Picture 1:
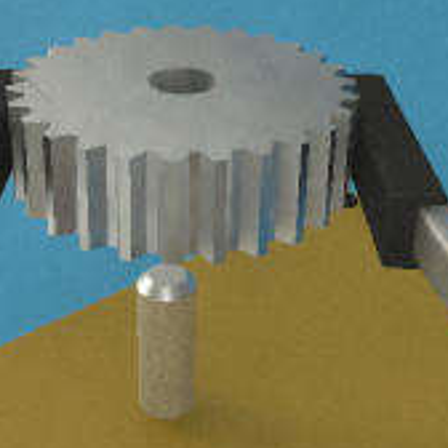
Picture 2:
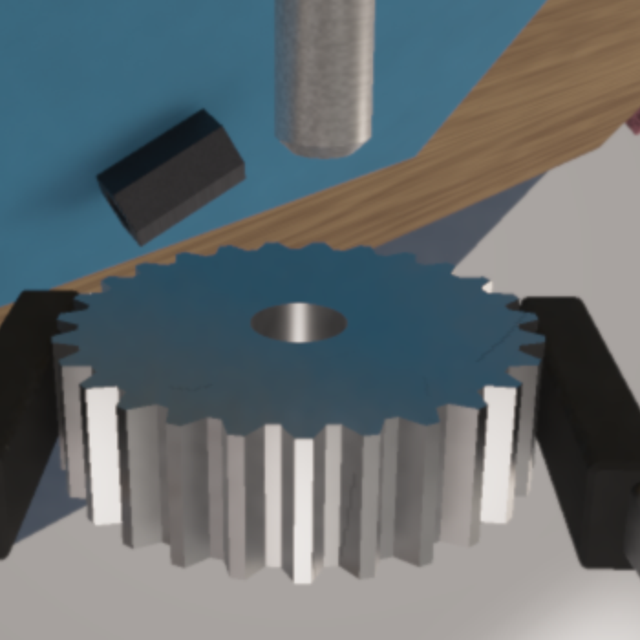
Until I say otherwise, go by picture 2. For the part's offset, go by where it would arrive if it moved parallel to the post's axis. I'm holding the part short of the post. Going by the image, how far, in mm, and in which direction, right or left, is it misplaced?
2.1 mm, left
